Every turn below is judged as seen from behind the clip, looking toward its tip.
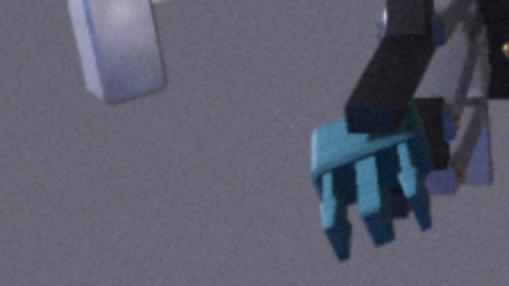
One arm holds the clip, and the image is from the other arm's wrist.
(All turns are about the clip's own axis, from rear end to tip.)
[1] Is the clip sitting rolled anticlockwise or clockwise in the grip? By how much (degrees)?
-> Clockwise, 15.4°
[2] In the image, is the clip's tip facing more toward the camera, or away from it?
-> Toward
